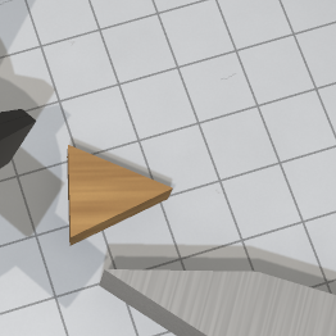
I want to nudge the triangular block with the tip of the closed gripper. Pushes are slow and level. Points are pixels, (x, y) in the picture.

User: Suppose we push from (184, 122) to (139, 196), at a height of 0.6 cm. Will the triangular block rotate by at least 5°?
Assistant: Yes.
